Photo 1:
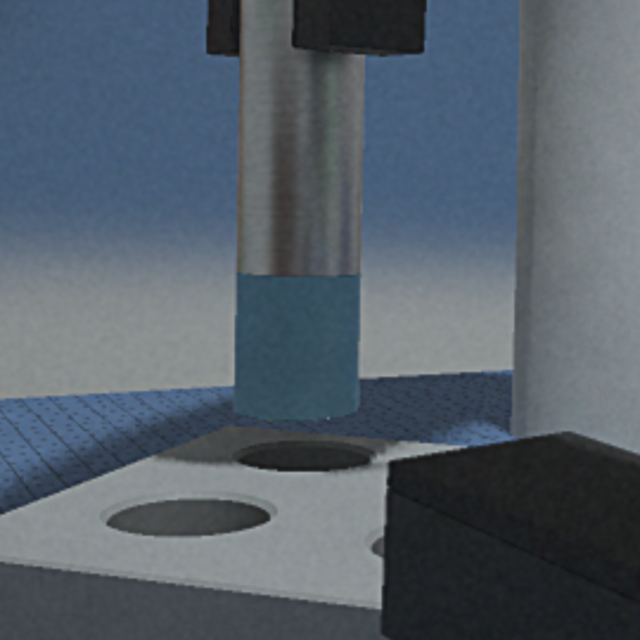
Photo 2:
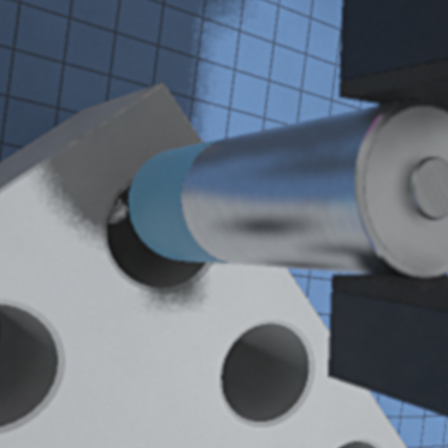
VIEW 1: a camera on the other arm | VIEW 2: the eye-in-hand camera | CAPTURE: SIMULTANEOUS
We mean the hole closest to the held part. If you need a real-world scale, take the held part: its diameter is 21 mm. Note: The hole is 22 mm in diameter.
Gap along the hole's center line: 0.006 m
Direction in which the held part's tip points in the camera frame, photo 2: [-0.64, -0.05, 0.77]
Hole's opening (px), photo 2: (164, 232)
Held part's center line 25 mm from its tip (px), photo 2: (246, 200)
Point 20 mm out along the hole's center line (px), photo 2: (209, 235)
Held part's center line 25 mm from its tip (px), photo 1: (299, 264)
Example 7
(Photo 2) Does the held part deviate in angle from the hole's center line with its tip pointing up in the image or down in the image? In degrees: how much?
1 deg down
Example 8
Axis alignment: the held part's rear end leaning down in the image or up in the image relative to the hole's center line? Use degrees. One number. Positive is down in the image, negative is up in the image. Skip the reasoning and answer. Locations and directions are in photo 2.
-1
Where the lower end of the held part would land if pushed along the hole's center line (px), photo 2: (170, 205)
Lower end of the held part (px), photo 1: (296, 411)
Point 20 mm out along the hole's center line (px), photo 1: (308, 336)
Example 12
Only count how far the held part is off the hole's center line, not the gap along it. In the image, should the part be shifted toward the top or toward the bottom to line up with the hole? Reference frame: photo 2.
Toward the bottom
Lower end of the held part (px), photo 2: (183, 204)
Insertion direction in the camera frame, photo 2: [-0.64, -0.07, 0.77]
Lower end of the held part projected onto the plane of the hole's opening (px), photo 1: (295, 448)
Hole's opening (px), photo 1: (305, 455)
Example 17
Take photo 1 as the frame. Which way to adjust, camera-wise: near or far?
Near.
